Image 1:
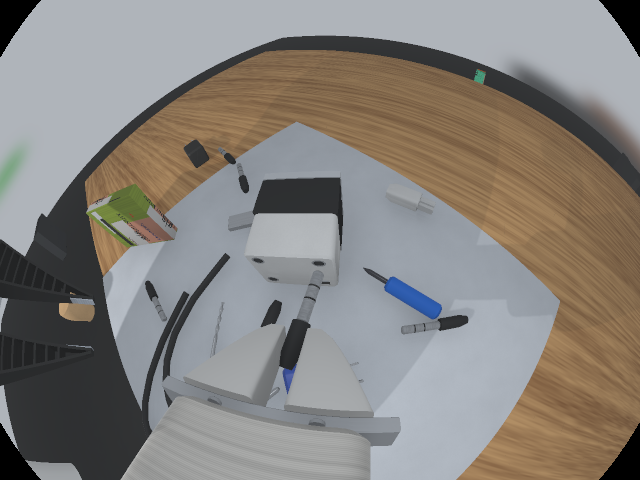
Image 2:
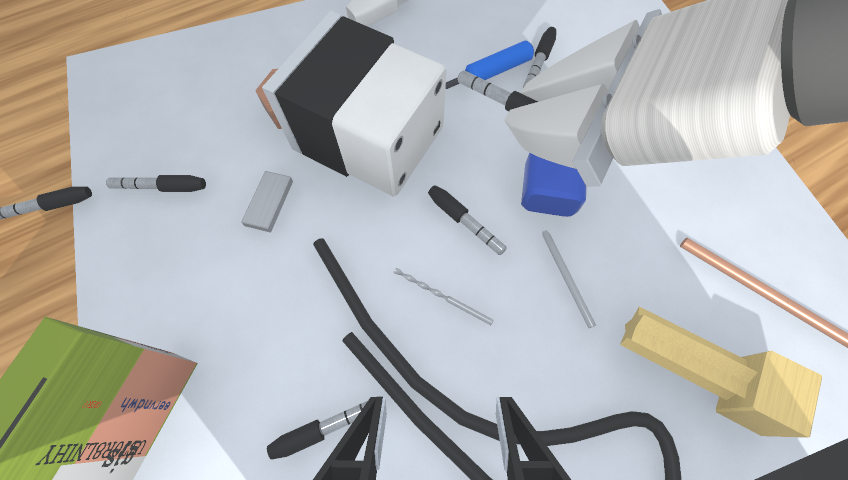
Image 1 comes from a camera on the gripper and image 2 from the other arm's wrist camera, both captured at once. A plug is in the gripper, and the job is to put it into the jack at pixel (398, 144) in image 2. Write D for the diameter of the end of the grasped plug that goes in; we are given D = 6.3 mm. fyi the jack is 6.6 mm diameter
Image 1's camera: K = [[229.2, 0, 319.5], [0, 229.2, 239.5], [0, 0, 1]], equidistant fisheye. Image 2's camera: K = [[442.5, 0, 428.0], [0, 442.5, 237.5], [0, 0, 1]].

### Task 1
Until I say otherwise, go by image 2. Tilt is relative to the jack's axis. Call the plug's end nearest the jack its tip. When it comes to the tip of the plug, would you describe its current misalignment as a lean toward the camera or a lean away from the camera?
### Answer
Away
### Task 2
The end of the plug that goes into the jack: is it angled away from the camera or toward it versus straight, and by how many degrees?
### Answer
Away from the camera, 13°
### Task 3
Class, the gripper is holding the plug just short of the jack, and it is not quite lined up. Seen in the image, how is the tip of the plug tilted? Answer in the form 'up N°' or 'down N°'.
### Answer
up 3°
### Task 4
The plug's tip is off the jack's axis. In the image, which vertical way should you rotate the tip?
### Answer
Down
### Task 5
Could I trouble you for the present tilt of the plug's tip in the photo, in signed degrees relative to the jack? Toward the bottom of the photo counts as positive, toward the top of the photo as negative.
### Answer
-3°
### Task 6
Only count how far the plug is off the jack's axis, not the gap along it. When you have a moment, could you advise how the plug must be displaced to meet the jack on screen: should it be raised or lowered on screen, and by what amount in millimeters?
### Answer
Lowered, 41.6 mm
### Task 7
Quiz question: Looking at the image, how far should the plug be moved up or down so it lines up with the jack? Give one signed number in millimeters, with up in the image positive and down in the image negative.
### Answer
-41.6 mm
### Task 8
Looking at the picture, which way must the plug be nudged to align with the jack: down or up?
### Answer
Down
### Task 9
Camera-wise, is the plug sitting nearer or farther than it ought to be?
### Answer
farther
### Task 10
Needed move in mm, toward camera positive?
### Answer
15.6 mm
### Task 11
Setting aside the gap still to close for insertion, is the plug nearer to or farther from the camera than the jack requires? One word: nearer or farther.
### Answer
farther
